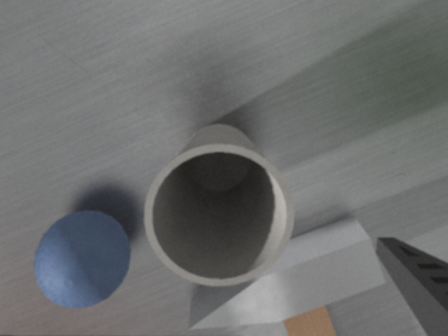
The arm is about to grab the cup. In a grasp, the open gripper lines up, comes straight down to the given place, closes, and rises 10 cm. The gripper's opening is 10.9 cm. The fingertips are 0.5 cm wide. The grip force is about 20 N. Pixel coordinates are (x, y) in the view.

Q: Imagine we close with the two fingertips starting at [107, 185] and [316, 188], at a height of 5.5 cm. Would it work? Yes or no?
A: Yes
